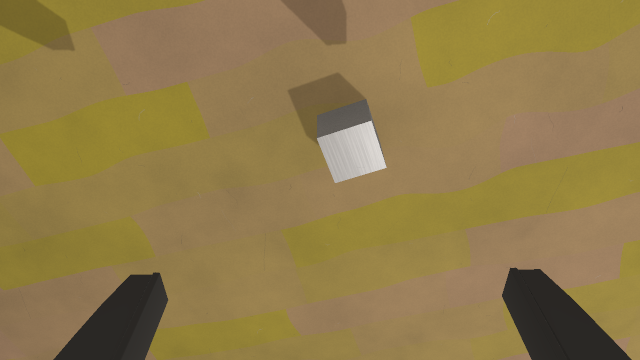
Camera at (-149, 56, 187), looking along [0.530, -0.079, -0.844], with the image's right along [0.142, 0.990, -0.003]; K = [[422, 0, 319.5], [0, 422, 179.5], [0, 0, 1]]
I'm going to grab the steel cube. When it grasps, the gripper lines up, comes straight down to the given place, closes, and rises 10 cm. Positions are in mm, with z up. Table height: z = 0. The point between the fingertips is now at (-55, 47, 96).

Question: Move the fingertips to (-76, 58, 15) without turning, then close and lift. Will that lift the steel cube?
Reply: No
